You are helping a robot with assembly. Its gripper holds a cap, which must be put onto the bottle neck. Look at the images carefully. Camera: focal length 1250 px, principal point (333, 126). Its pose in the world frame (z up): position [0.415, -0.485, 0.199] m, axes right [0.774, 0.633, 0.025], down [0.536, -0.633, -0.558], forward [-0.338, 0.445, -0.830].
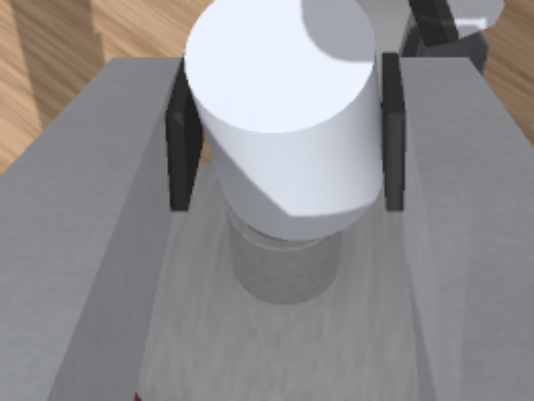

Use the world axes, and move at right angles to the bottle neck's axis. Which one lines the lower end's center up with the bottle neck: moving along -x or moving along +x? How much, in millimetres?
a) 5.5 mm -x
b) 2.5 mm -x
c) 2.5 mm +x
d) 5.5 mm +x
b

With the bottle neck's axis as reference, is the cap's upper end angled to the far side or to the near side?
near side

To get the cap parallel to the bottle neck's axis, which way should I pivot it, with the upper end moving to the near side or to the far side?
far side

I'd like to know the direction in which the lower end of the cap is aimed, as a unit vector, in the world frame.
[0.05, 0.10, -0.99]

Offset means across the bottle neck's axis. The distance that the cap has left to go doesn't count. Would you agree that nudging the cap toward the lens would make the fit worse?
Yes

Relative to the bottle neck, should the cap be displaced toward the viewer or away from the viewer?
Away from the viewer
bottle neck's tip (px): (285, 198)
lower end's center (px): (303, 167)
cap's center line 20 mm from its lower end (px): (281, 61)
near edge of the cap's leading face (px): (304, 241)
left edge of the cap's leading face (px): (221, 171)
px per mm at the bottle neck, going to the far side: 7.6
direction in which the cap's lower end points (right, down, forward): [0.08, 0.52, 0.85]
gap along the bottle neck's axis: 9.1 mm
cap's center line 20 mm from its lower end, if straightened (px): (304, 53)
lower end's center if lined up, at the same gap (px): (284, 155)
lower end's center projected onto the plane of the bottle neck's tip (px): (302, 209)
